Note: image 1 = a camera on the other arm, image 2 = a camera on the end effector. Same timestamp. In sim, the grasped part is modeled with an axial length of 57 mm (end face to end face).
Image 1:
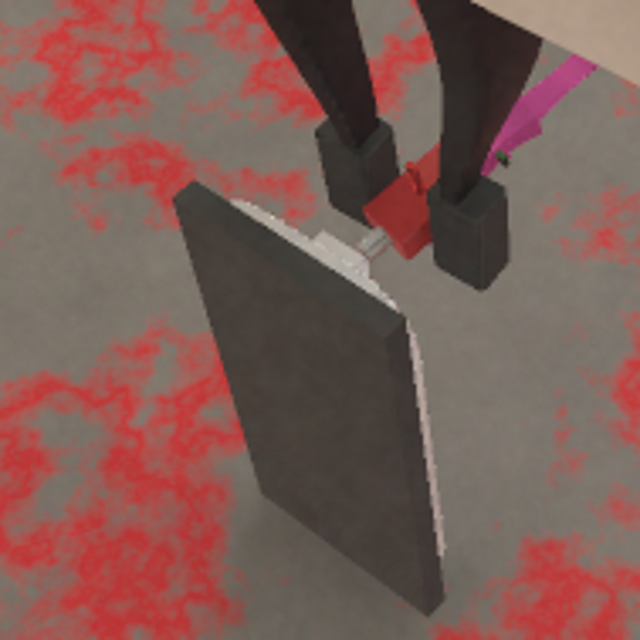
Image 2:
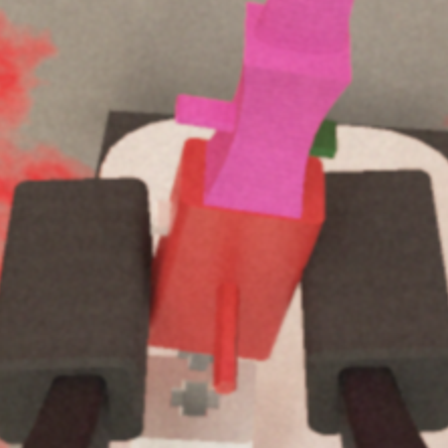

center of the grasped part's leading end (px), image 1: (363, 254)
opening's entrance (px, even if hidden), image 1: (347, 262)
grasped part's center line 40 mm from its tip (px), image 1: (537, 102)
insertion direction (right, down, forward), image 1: [-0.62, 0.63, -0.47]
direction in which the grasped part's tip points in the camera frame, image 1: [-0.73, 0.66, -0.20]
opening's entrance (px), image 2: (195, 398)
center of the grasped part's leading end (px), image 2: (197, 353)
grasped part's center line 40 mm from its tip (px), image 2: (306, 13)
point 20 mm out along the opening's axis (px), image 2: (200, 207)
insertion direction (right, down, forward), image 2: [-0.05, 0.82, 0.57]
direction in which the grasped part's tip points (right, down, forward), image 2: [-0.22, 0.64, 0.73]
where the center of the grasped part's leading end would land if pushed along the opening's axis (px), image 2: (196, 386)
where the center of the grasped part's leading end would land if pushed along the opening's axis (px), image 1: (348, 268)

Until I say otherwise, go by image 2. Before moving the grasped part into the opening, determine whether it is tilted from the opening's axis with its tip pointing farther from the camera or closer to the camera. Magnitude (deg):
farther, 14°

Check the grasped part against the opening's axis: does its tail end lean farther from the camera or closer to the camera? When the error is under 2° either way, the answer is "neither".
closer

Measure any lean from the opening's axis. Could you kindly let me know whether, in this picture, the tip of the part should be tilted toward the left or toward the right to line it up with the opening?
The tip should be tilted toward the right.

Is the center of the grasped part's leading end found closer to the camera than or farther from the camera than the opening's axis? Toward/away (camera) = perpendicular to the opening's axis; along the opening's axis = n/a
farther

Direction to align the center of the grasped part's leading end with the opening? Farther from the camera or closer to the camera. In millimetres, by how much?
closer, 1 mm

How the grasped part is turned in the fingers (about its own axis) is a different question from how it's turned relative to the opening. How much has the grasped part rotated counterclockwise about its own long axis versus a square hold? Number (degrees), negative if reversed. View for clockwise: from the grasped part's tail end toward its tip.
-2
